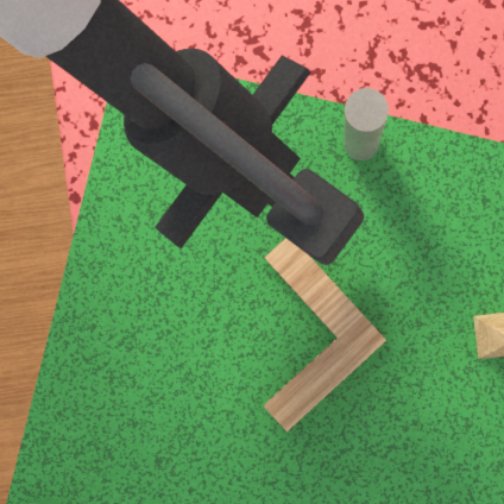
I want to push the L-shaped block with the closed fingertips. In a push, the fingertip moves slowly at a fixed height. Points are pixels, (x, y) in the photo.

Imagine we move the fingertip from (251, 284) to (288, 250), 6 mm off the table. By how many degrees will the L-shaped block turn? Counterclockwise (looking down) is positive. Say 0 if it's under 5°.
-18
